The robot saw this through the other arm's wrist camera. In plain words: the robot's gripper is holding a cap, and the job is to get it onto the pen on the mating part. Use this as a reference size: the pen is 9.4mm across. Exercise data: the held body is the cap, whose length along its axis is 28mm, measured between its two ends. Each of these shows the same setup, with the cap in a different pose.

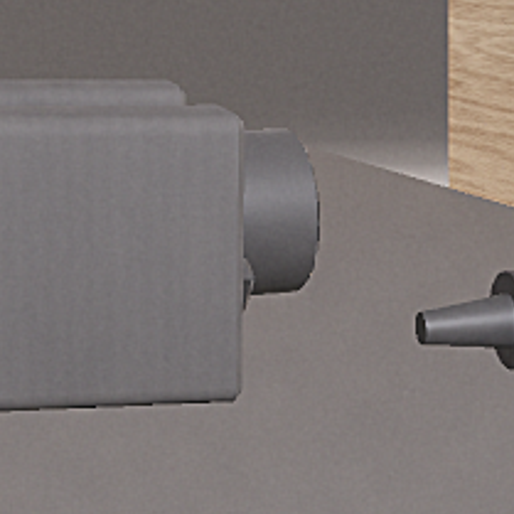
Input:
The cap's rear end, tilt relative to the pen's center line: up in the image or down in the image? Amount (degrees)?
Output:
0°
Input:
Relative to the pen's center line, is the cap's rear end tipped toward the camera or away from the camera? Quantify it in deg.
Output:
toward, 7°
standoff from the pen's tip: 12.5 mm

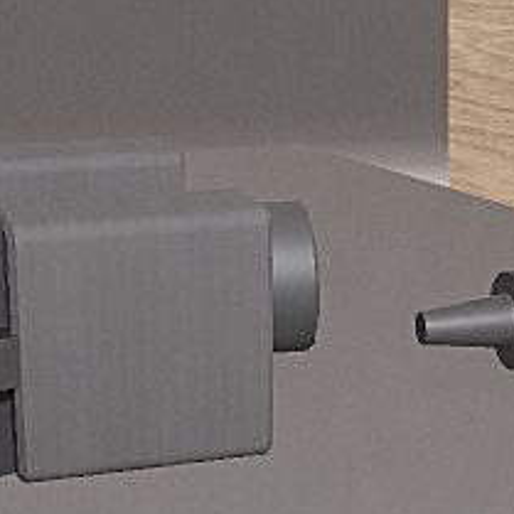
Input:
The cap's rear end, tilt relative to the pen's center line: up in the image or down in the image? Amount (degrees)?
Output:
up, 1°
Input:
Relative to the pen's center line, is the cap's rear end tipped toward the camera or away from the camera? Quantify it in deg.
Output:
away, 5°
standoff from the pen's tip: 9.5 mm

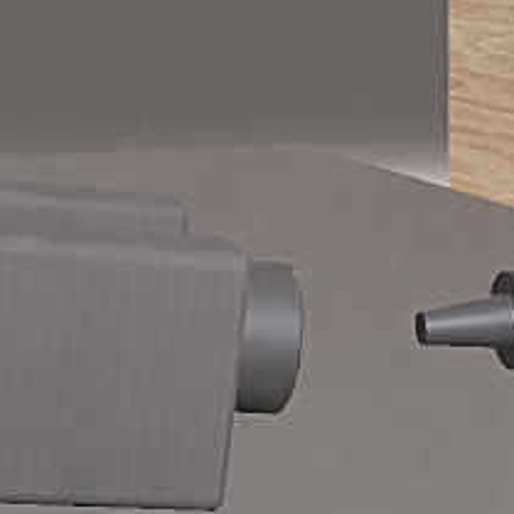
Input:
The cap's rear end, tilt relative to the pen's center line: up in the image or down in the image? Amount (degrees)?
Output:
up, 9°
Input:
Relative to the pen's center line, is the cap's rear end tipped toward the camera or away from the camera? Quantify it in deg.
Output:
toward, 2°
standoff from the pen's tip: 12.1 mm

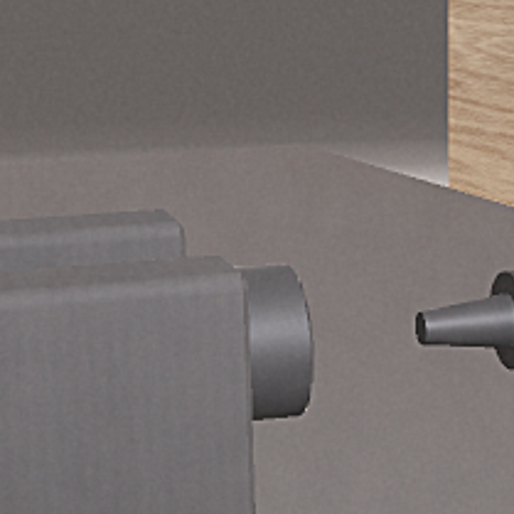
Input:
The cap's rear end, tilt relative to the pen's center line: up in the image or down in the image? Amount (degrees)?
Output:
0°
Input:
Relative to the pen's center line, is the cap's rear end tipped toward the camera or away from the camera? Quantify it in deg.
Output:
0°
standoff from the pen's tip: 11.1 mm

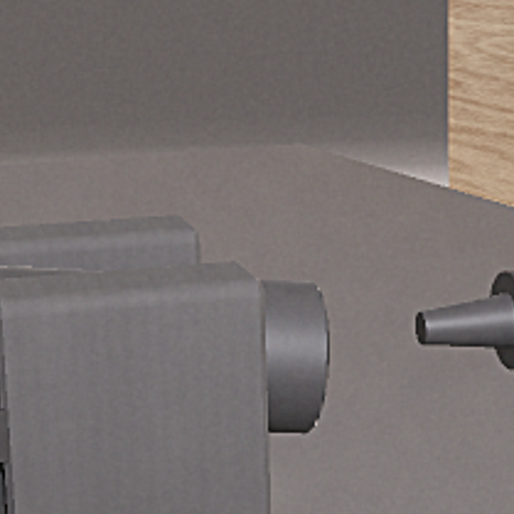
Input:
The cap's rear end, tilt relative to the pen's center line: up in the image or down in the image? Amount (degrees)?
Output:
up, 7°
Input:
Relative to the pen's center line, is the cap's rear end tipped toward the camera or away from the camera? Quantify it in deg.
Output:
0°
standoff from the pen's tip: 9.7 mm

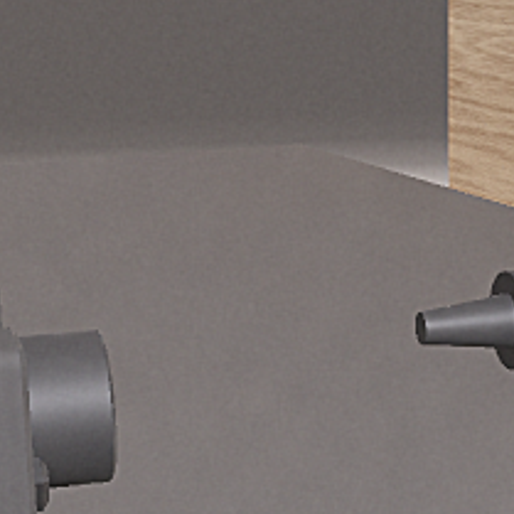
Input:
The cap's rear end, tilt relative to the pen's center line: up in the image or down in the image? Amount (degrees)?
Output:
0°
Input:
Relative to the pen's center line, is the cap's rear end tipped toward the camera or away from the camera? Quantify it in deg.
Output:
0°
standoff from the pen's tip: 26.6 mm
